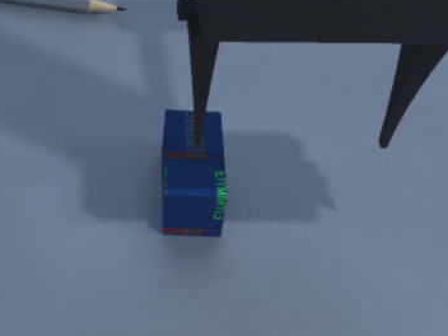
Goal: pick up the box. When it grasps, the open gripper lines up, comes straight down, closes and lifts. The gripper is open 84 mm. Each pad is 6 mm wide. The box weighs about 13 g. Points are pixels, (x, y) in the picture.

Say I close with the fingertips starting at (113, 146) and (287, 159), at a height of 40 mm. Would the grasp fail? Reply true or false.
true
